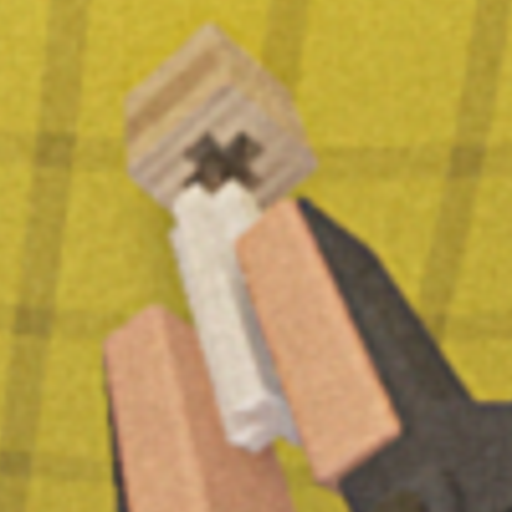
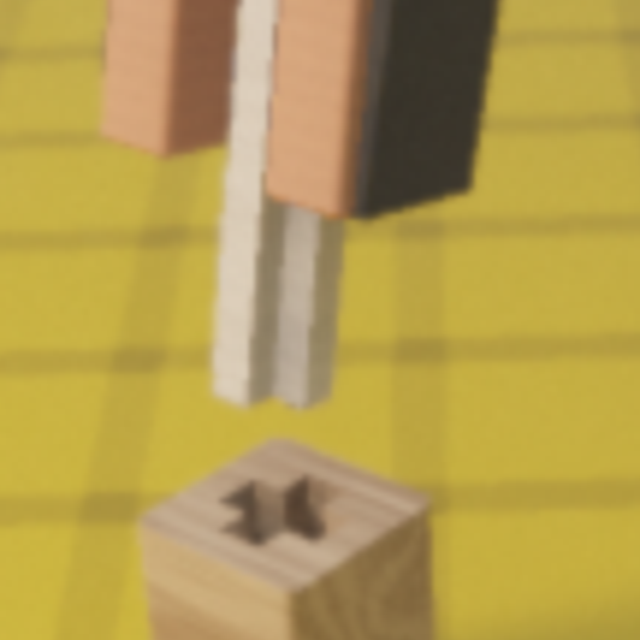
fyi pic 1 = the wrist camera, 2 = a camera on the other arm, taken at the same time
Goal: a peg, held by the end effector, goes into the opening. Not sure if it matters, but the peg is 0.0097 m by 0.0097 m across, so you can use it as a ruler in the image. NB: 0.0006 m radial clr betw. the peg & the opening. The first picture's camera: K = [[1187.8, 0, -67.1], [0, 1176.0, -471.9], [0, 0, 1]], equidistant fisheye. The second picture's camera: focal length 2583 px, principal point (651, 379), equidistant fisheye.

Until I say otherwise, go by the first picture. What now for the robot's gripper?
Tilt the peg's back end 4.9° left and 8.8° closer to the camera, pivoting on its leading end. Move the peg 2.6 mm right and 0.9 mm farther from the camera. Then slide it straight in.
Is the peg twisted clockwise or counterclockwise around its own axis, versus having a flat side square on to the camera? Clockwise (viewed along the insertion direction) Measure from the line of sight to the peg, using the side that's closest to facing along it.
Counterclockwise
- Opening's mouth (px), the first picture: (223, 168)
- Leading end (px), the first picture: (209, 210)
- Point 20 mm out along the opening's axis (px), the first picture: (238, 240)
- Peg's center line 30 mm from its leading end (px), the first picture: (265, 373)
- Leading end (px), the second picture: (271, 392)
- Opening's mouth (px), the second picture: (284, 510)
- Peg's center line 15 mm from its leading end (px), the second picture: (285, 212)
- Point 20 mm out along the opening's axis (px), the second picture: (268, 293)
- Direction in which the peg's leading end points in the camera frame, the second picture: [-0.12, 0.93, 0.36]
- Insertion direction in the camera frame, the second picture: [-0.01, 0.88, 0.48]
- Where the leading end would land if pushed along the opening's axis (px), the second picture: (281, 528)
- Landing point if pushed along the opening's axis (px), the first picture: (201, 167)
